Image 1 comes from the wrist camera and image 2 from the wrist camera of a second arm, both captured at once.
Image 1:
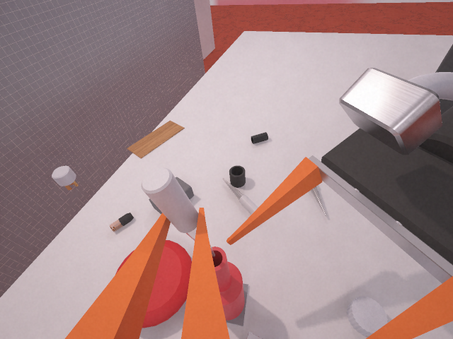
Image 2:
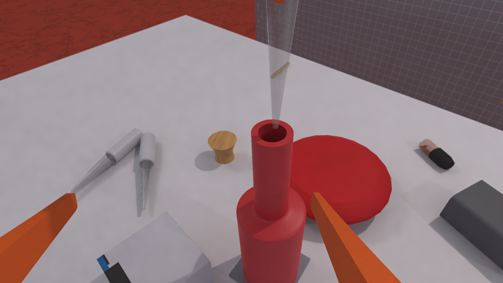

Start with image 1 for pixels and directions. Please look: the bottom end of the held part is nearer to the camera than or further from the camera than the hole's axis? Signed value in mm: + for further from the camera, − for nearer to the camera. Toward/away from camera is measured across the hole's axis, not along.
1
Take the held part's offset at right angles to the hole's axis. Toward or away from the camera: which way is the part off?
Away from the camera
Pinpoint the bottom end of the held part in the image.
(213, 255)
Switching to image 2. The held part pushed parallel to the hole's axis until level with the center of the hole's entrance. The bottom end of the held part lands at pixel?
(275, 133)
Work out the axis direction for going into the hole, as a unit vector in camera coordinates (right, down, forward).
[0.03, 0.74, 0.67]
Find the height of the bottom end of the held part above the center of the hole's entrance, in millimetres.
3
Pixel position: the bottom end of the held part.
(275, 127)
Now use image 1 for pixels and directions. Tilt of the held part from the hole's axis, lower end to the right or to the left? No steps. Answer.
right
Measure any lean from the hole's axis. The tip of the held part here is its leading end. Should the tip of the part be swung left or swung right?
It should be swung left.
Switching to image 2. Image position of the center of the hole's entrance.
(272, 132)
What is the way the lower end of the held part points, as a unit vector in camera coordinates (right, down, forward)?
[0.00, 0.83, 0.55]
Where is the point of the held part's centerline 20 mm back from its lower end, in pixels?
(277, 85)
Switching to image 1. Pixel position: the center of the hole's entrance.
(214, 258)
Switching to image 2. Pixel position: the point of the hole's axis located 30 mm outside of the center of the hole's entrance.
(273, 72)
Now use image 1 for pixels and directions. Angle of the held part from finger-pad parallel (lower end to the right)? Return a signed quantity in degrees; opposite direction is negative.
17
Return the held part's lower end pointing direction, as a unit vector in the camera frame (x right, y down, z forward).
[0.23, 0.64, 0.73]
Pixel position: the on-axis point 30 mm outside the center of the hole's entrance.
(208, 241)
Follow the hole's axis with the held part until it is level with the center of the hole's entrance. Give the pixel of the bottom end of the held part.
(214, 256)
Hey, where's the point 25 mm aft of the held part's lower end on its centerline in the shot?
(203, 242)
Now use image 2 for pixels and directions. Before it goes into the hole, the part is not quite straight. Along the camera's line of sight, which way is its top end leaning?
Away from the camera
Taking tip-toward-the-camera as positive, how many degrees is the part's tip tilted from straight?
9 degrees
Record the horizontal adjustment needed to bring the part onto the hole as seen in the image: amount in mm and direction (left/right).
1 mm left
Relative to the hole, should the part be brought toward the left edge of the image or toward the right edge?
It should be brought toward the left edge.
